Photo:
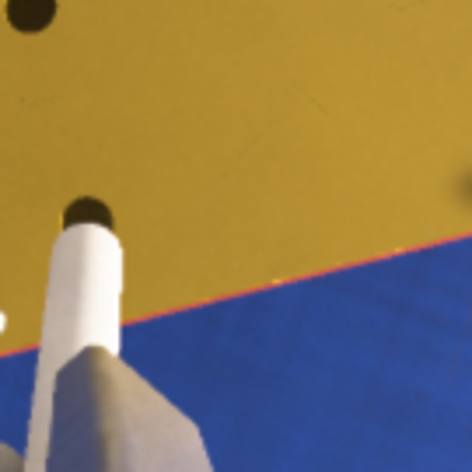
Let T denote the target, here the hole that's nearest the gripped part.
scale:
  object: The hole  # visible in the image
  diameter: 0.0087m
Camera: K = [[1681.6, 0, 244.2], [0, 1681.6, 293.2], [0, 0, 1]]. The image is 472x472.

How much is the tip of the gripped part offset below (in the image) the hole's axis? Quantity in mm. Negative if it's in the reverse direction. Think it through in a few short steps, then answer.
Tip at (86, 255), hole at (86, 223)
Gap along the axis ≈ 66.9 mm
Pushed straight in, it lands at (124, 242)
Its miss has a component of 18.9 px toward the bottom of the picture
Scale that way ≈ 6.29 px/mm
Offset = 18.9 / 6.29 = 3.0 mm
Answer: +3.0
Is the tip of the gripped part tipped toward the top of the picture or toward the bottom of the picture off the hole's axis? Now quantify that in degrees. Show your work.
Tip at (86, 255)
20 mm back along its center line: (81, 325)
If it were straight, that would be at (70, 261)
The difference has a component of 64.8 px toward the bottom of the picture
At about 9.23 px/mm, that's 64.8 / 9.23 = 7.0 mm
Its tail end leans asin(7.0 / 20) = 20° that way, so its tip points toward the top of the picture
Answer: up, 20°
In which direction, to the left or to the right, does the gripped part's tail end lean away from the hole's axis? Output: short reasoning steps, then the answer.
Tip at (86, 255)
20 mm back along its center line: (81, 325)
If it were straight, that would be at (70, 261)
The difference has a component of 9.5 px to the right
At about 9.25 px/mm, that's 9.5 / 9.25 = 1.0 mm
Its tail end leans asin(1.0 / 20) = 3° that way, so its tip points to the left
Answer: right
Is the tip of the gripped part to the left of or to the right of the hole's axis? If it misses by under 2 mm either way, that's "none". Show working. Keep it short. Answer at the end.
Tip at (86, 255), hole at (86, 223)
Gap along the axis ≈ 66.9 mm
Pushed straight in, it lands at (124, 242)
Its miss has a component of 37.5 px to the right
Scale that way ≈ 6.28 px/mm
Offset = 37.5 / 6.28 = 6.0 mm
Answer: right
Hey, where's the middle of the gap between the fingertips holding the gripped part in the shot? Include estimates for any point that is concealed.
(73, 448)
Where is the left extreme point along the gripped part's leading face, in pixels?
(52, 256)
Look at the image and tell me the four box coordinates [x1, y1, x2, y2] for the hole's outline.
[59, 196, 113, 251]
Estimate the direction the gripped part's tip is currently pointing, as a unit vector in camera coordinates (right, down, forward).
[-0.06, -0.40, 0.91]
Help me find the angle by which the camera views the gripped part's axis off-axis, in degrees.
22°
